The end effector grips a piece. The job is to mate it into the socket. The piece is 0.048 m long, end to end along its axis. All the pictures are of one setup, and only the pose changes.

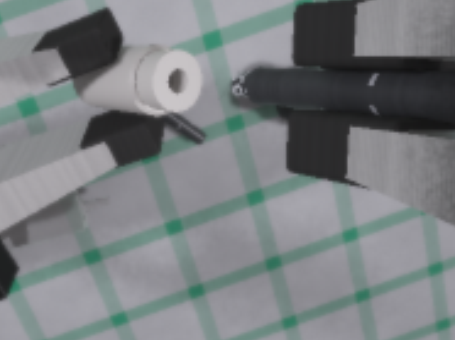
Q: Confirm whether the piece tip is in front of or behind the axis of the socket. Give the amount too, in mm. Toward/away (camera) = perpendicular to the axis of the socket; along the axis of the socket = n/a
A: 0 mm
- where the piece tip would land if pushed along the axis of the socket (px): [178, 81]
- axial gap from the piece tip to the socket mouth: 20 mm

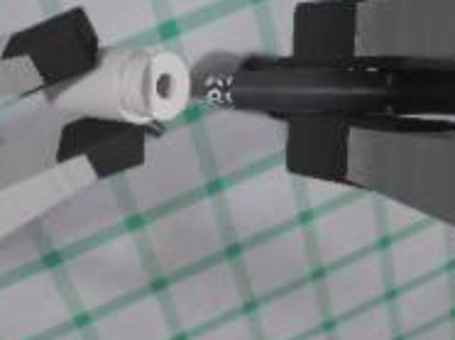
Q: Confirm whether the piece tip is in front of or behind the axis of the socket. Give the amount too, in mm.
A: in front, 2 mm
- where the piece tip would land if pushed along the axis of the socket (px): [160, 86]
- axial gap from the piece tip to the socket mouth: 14 mm

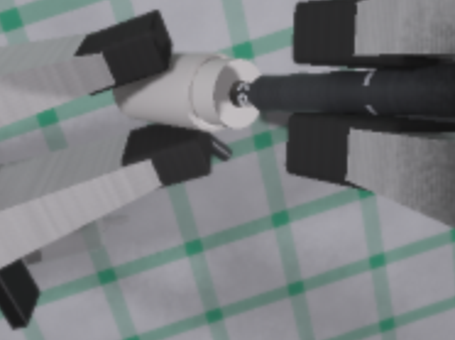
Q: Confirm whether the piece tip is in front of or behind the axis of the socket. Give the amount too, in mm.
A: 0 mm
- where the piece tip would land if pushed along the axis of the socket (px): [239, 93]
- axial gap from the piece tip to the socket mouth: 2 mm

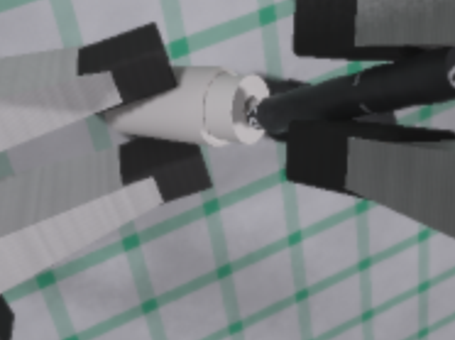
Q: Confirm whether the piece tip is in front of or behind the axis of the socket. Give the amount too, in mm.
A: 0 mm
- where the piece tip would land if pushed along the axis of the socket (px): [251, 117]
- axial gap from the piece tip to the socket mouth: 1 mm

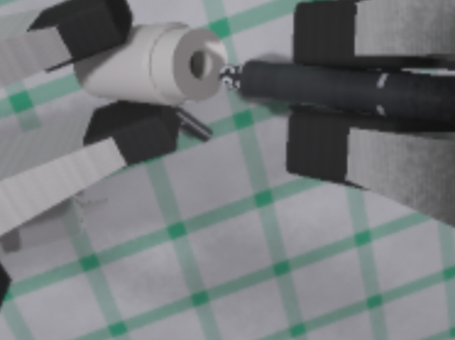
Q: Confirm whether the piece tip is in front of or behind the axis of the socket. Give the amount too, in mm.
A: behind, 5 mm
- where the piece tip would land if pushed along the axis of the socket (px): [220, 76]
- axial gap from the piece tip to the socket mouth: 2 mm

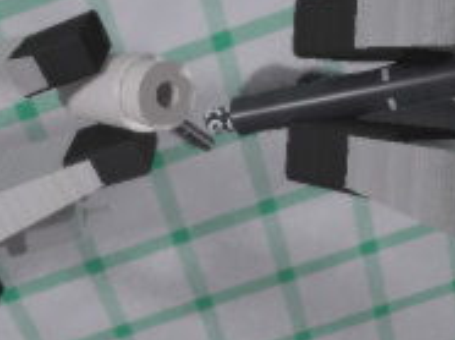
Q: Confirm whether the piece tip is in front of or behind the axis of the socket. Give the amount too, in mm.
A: behind, 3 mm
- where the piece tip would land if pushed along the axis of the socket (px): [175, 116]
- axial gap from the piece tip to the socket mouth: 11 mm

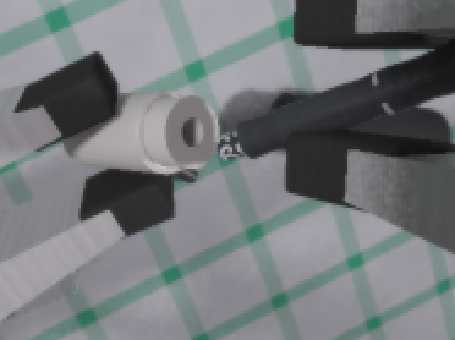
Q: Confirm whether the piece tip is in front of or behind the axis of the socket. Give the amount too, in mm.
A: behind, 5 mm
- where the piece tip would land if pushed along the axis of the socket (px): [210, 148]
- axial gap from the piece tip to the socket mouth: 3 mm

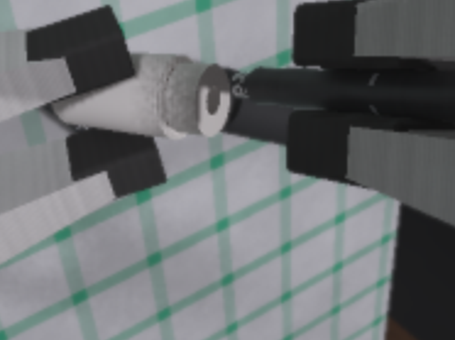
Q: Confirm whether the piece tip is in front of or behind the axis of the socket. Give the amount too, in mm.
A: behind, 7 mm
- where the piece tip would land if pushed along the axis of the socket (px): [230, 84]
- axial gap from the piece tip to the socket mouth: 2 mm
